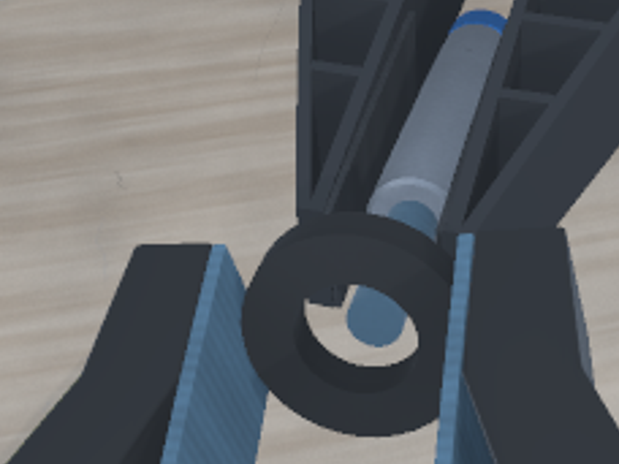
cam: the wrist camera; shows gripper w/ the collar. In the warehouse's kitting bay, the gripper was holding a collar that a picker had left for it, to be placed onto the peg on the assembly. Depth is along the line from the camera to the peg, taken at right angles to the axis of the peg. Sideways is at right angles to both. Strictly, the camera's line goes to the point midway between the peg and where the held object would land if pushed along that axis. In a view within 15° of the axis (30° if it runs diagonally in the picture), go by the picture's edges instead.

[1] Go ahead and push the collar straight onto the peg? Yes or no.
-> Yes. It's lined up and straight, so push it straight on.

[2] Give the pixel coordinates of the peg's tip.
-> (374, 322)

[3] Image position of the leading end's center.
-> (365, 314)

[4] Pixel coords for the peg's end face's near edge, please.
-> (383, 299)

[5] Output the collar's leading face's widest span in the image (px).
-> 232 px

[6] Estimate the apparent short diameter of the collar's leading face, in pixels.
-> 191 px

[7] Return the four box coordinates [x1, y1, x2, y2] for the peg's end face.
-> [346, 296, 402, 346]

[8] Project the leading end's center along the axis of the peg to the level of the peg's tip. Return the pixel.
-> (370, 301)

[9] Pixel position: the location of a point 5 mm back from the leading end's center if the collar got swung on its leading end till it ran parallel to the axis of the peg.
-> (355, 339)
